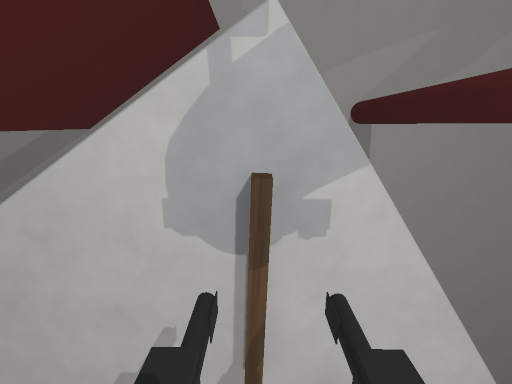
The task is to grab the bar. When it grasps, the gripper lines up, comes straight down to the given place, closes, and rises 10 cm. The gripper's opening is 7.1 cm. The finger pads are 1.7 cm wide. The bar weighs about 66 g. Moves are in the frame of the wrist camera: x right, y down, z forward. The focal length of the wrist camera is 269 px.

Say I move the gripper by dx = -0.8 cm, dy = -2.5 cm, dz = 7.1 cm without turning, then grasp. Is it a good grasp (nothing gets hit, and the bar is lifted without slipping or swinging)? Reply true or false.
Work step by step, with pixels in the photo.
Open fingertips: (220, 243) and (297, 243)
Their height above the table: 1.9 cm
Way in: clear.
The fingers overlap it by 0.7 cm from their tips.
Width at the pads: 1.8 cm
Once gripped, the pads press on it head-on.
Weight: about 66 g
Center of mass: (257, 287), 5.0 cm horizontally from the middle of where it's gripped
The pads can hold that.
Answer: true

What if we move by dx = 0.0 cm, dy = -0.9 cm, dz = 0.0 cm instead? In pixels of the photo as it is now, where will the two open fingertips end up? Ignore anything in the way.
(217, 288) and (325, 289)

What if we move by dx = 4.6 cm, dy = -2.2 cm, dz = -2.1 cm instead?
(292, 278) and (415, 279)

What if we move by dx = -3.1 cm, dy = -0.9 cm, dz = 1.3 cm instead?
(176, 281) and (276, 282)

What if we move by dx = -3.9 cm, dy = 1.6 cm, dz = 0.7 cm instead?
(162, 321) and (266, 322)
